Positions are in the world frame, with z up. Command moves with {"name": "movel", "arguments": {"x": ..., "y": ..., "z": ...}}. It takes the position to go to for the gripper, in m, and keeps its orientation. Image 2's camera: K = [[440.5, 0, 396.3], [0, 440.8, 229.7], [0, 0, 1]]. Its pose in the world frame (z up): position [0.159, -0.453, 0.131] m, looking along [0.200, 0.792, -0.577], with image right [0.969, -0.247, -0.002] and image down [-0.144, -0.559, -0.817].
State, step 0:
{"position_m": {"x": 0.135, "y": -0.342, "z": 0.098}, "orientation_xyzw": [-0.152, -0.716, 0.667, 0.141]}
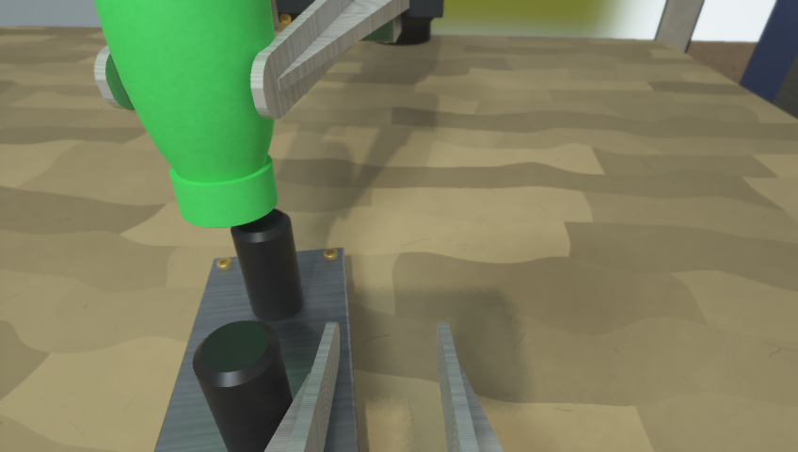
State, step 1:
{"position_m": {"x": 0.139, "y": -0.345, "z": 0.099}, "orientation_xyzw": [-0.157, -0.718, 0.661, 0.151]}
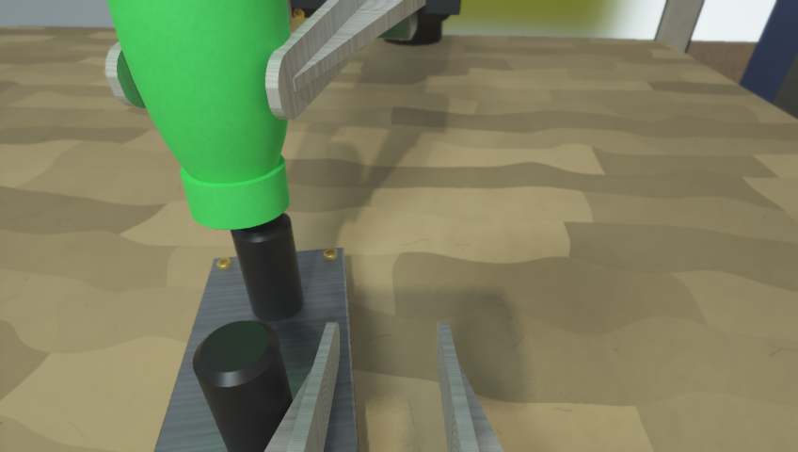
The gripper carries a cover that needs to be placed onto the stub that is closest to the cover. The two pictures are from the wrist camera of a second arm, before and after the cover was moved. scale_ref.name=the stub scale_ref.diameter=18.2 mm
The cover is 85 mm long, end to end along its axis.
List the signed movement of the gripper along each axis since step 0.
{"x": 0.004, "y": -0.003, "z": 0.001}
